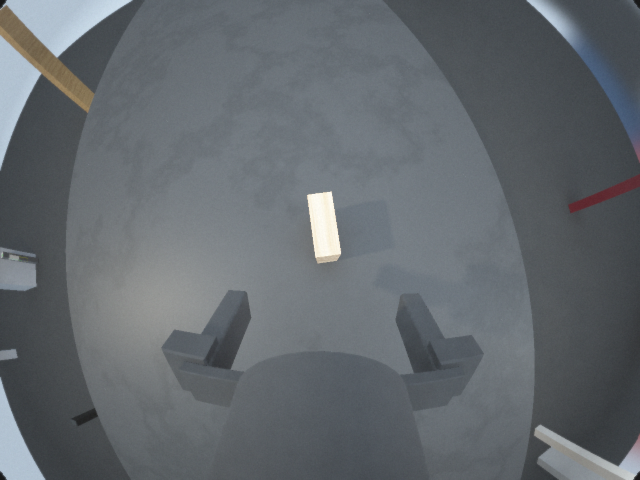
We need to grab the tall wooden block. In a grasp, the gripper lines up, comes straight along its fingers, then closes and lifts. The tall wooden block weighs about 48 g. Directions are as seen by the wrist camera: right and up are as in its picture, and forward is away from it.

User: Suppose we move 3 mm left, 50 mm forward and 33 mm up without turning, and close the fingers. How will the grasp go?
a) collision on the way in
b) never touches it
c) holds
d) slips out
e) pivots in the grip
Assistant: b

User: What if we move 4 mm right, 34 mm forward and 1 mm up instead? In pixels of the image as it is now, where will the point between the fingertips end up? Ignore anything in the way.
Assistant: (328, 294)

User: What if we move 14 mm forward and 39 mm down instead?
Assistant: (323, 355)

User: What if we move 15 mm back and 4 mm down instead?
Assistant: (323, 323)

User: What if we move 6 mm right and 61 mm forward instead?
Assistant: (329, 289)
